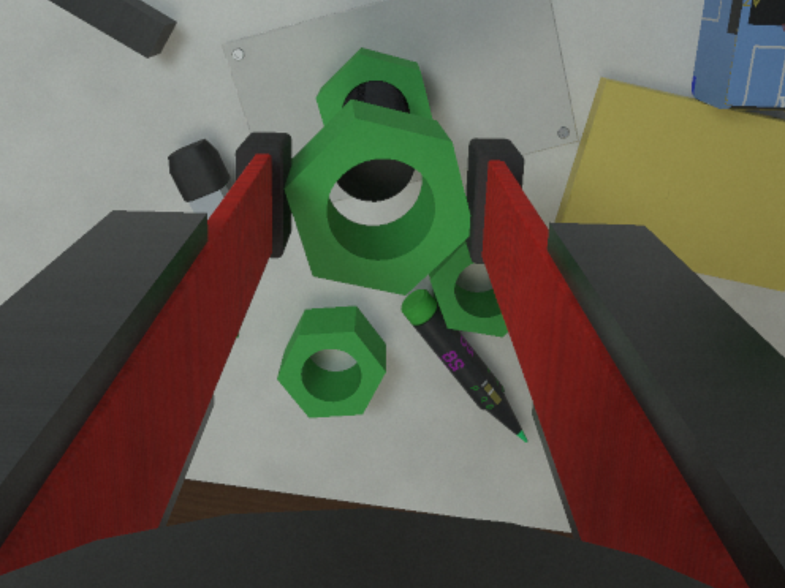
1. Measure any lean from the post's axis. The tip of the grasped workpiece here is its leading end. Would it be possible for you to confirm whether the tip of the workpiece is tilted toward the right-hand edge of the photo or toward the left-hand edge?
It is tilted toward the left-hand edge.
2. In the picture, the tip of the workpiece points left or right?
left
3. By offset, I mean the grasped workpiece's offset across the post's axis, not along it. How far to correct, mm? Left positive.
0.8 mm
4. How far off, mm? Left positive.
-0.8 mm
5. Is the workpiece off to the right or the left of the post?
It's off to the right.
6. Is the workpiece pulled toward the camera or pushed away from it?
pushed
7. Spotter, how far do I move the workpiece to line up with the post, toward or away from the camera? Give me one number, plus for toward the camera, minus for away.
+2.0 mm
